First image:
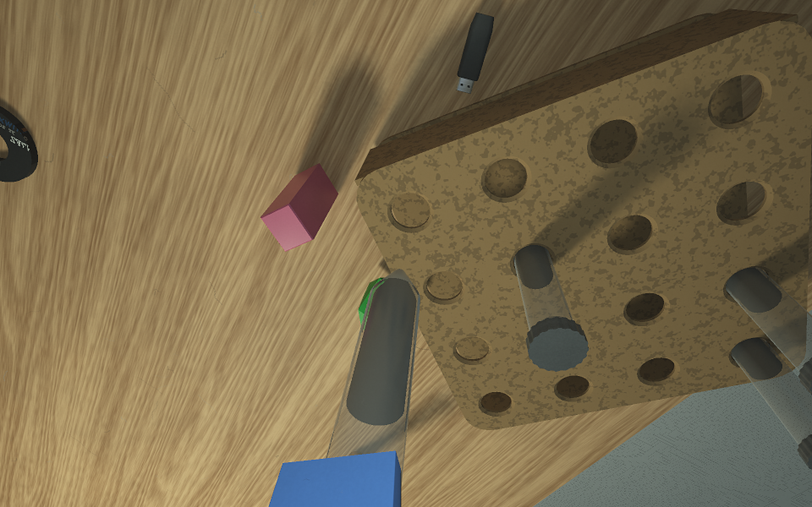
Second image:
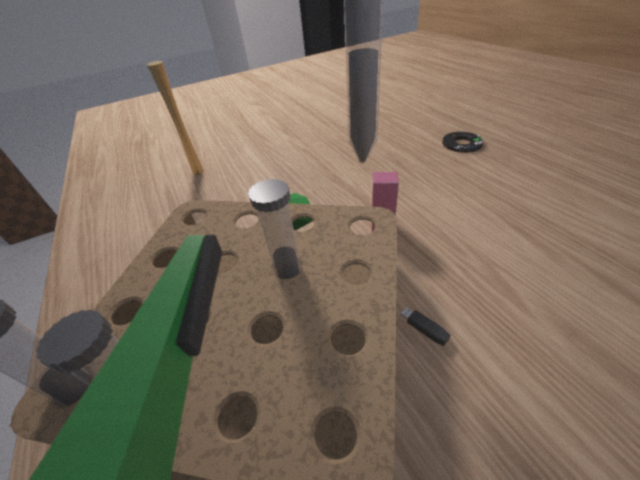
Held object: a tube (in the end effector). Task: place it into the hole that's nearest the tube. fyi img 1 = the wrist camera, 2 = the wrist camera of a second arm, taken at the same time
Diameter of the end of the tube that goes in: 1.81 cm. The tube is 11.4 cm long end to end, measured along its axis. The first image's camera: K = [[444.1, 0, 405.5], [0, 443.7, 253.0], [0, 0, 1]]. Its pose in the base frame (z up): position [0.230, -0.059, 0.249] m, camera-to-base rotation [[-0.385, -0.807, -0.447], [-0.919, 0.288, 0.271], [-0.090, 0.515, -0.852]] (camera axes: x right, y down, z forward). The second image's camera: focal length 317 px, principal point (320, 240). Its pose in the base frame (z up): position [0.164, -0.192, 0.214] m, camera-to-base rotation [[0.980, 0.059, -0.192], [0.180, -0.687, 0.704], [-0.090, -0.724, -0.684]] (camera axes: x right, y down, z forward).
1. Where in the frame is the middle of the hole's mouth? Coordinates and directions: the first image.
(410, 212)
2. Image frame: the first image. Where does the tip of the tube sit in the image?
(399, 273)
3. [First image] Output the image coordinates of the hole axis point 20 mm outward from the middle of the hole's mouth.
(406, 231)
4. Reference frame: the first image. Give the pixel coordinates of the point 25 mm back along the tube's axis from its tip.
(391, 314)
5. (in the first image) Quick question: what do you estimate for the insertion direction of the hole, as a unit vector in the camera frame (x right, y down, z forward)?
[0.09, -0.52, 0.85]
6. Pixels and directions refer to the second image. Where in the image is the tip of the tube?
(362, 162)
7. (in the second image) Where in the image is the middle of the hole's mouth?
(362, 224)
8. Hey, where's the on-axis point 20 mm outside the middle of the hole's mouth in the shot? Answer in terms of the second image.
(362, 203)
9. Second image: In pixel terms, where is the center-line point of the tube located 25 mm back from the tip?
(362, 124)
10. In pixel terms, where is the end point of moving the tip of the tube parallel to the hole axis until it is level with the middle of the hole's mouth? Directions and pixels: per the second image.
(362, 225)
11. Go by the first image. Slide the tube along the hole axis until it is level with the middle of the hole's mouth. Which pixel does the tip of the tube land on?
(410, 212)
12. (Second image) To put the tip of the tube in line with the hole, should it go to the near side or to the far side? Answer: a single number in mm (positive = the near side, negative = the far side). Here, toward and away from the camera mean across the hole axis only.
-0.3
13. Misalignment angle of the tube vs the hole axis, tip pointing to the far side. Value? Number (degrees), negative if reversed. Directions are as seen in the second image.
0
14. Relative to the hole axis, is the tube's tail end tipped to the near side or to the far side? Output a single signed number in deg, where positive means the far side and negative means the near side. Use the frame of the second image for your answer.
0
